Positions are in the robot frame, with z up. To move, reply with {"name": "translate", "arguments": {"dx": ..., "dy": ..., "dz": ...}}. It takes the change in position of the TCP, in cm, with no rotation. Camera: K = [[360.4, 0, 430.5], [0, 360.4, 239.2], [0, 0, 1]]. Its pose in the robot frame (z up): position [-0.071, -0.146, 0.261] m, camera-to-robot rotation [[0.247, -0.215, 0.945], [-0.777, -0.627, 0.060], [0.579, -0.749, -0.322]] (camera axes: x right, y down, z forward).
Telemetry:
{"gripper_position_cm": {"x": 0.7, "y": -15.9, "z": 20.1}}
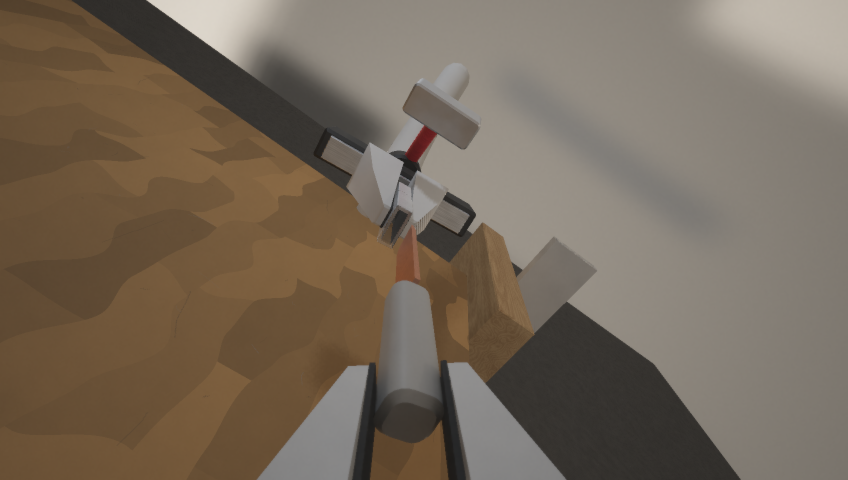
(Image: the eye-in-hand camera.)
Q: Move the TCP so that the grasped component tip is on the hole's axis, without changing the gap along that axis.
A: {"name": "translate", "arguments": {"dx": -0.2, "dy": 0.6, "dz": -0.1}}
